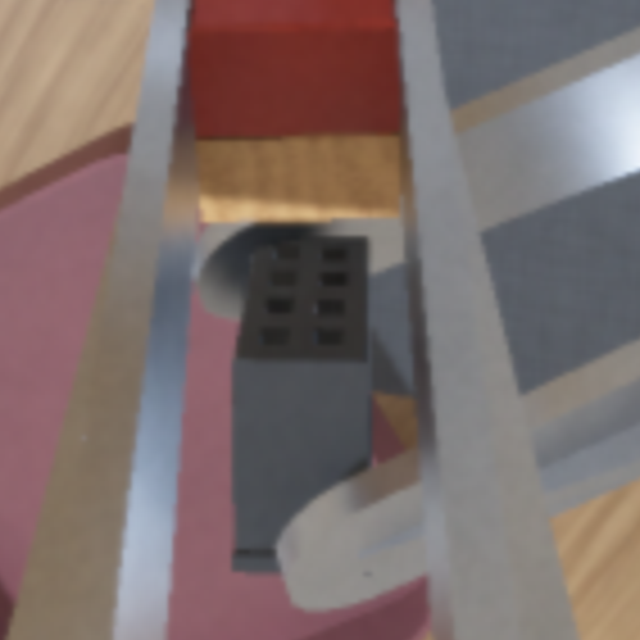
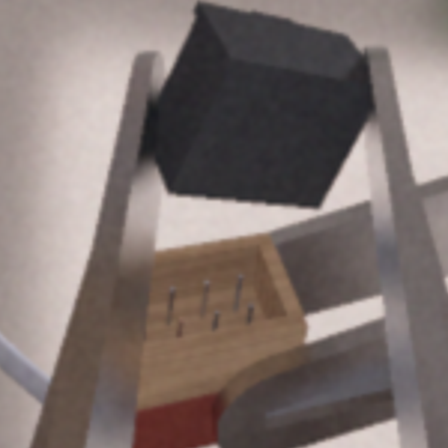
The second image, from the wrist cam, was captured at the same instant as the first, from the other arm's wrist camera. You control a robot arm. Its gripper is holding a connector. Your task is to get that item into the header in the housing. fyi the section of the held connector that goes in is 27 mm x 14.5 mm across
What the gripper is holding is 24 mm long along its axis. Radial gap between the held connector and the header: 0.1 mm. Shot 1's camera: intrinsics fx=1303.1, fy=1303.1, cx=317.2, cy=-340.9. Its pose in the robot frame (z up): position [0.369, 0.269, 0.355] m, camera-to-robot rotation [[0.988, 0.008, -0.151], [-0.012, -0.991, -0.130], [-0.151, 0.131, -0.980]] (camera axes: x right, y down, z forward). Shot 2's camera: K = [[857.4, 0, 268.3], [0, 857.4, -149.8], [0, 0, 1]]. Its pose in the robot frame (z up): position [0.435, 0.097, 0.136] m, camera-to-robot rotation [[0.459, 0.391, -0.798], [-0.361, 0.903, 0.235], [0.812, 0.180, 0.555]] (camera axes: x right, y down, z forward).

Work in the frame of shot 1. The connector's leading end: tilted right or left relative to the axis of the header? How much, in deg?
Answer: Right, 2°

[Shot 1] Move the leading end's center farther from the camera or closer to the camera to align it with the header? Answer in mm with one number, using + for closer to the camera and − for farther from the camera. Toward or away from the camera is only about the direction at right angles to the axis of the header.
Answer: -3.1

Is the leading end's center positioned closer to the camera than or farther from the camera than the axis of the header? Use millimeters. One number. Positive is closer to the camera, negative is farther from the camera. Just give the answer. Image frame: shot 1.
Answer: 3.1

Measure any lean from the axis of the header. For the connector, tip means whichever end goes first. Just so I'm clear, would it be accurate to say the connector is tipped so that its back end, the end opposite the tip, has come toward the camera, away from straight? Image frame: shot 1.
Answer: Yes

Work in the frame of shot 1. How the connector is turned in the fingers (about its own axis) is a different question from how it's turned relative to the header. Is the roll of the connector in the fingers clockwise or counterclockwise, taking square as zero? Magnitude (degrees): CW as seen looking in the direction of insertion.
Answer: Counterclockwise, 25°
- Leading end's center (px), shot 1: (306, 292)
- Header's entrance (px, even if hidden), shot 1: (301, 107)
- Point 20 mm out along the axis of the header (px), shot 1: (307, 241)
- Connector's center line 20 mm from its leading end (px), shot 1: (308, 455)
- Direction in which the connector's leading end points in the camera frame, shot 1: [-0.01, -1.00, -0.06]
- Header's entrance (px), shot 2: (195, 293)
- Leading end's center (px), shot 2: (230, 171)
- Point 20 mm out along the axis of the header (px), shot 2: (208, 198)
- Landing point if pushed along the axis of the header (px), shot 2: (213, 288)
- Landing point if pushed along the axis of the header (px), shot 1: (299, 127)

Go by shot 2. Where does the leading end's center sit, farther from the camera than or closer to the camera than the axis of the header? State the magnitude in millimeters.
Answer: Farther, 1.4 mm

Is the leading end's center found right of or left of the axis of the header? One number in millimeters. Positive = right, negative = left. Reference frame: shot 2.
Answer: 2.8
